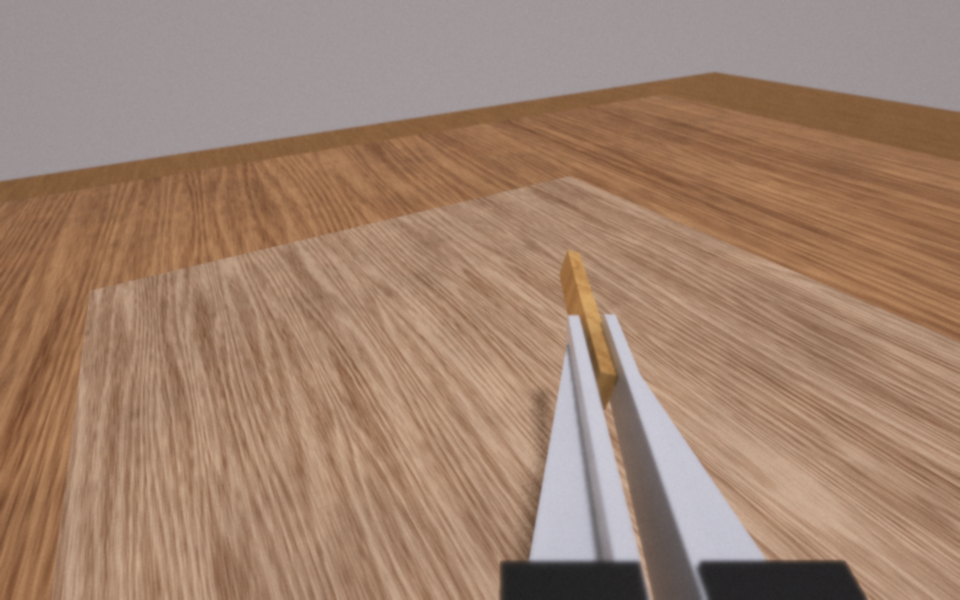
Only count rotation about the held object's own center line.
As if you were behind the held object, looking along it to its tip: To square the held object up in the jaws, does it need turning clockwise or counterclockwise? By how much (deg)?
Counterclockwise, 17°

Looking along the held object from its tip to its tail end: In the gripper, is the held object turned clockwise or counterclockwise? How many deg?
Counterclockwise, 17°

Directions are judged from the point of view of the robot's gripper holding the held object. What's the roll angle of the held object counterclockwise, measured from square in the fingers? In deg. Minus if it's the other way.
-17

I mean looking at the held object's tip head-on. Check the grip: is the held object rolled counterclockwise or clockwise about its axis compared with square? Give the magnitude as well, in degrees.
Counterclockwise, 17°
